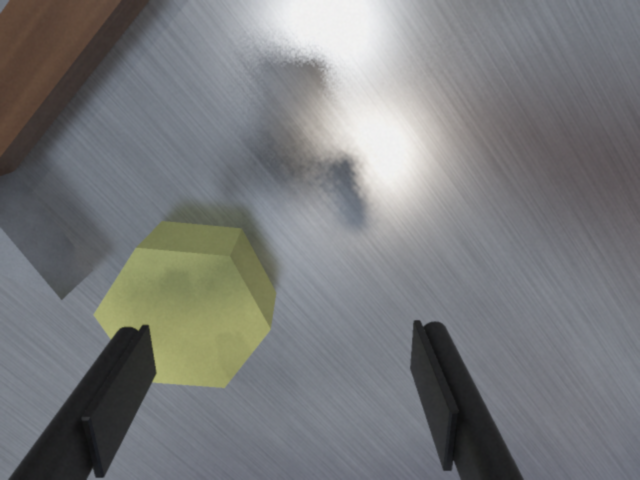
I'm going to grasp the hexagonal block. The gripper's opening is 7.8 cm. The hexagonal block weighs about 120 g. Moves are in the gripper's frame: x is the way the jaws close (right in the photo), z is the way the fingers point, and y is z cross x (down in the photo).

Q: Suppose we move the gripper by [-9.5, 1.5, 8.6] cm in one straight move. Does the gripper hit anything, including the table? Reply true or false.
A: true

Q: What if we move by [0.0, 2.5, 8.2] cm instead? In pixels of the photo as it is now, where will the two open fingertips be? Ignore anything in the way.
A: [214, 295] and [374, 293]

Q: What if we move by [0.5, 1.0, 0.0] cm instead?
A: [173, 376] and [424, 372]

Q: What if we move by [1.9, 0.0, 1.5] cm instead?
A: [224, 321] and [457, 317]

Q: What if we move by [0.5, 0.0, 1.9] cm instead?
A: [186, 316] and [415, 312]

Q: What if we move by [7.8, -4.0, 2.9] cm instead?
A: [399, 190] and [632, 187]

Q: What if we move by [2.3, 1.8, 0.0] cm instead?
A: [233, 396] and [479, 391]

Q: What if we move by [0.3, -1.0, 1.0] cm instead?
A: [169, 304] and [416, 300]
